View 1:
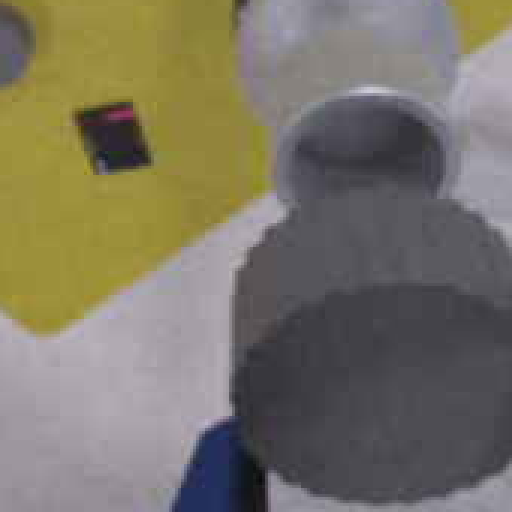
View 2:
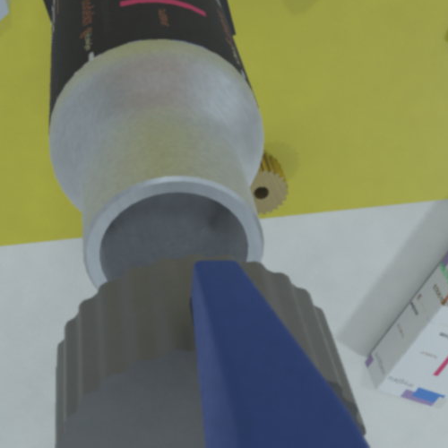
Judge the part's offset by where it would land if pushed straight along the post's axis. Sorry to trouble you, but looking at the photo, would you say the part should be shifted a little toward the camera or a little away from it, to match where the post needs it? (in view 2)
away
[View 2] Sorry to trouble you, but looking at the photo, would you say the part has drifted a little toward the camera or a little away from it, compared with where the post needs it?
toward
